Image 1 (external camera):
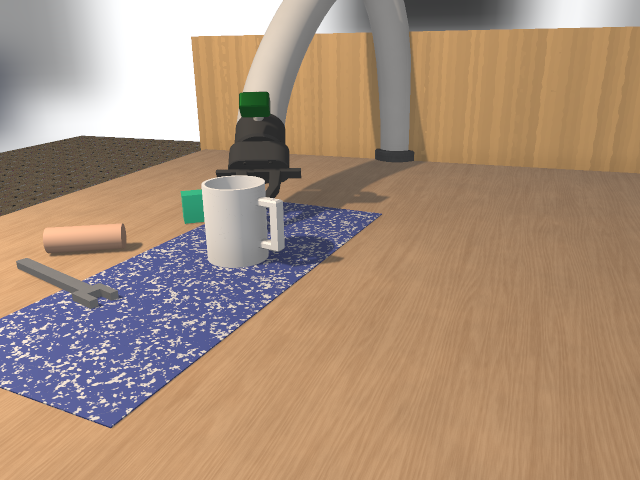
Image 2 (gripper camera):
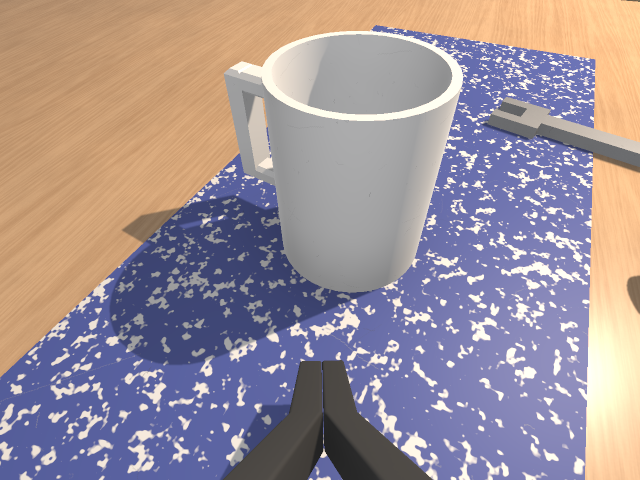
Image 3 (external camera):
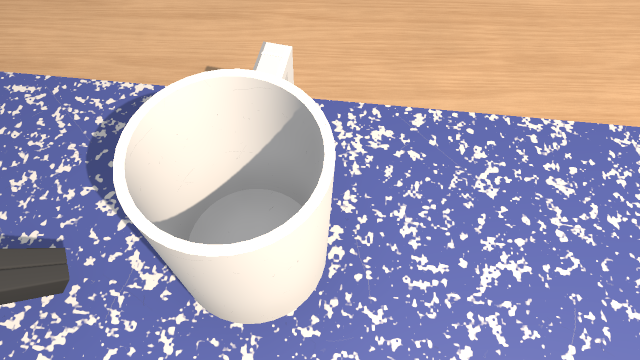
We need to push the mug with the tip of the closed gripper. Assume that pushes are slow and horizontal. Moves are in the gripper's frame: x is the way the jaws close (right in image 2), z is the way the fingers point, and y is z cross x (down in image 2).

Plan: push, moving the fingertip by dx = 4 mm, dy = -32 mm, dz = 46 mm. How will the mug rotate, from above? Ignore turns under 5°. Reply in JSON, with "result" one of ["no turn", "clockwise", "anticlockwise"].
{"result": "no turn"}

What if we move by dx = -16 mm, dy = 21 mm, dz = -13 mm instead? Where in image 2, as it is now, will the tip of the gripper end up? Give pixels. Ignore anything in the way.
[274, 462]

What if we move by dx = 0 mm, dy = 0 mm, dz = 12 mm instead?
[321, 360]
